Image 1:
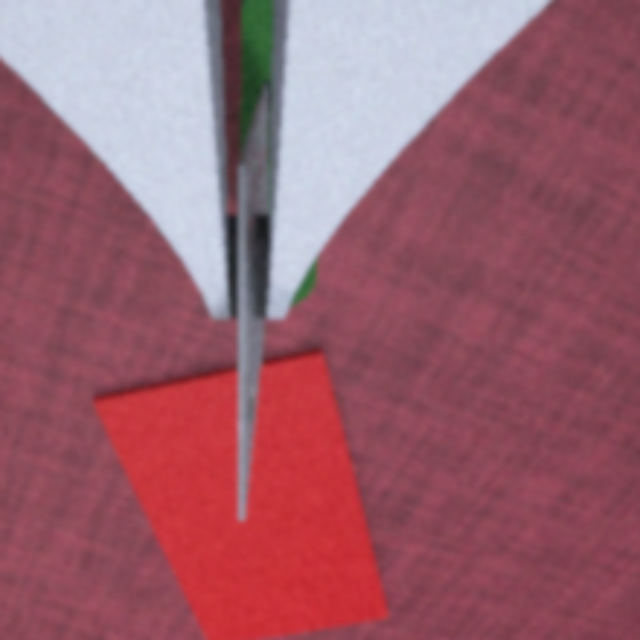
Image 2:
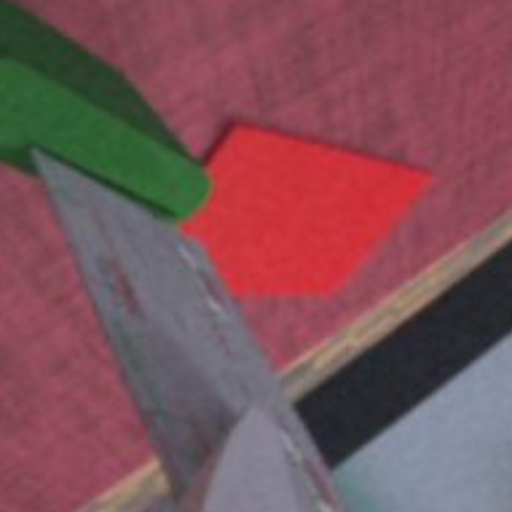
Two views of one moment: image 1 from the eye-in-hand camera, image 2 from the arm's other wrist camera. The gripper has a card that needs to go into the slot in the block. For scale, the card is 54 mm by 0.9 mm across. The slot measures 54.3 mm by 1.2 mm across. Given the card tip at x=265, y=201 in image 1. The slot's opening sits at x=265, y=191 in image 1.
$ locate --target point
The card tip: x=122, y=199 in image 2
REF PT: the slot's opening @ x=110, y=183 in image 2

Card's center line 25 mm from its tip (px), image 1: x=260, y=232
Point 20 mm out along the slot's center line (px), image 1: x=266, y=230
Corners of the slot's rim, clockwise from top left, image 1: x=264, y=84, x=270, y=84, x=265, y=287, x=260, y=287
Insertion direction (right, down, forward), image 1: [0.01, -0.60, 0.80]
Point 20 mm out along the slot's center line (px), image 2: x=156, y=246
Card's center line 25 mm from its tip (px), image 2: x=162, y=280
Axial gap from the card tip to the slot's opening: 5.3 mm
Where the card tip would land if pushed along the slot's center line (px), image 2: x=110, y=183
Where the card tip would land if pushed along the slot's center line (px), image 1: x=265, y=191
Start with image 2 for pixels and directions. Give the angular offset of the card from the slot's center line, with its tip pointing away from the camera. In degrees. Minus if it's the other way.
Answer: +9
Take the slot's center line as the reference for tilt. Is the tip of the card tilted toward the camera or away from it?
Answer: away
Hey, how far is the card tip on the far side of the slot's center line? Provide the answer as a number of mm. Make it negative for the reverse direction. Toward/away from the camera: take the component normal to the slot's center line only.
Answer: +0.1
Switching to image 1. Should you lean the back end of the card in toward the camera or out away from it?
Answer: away
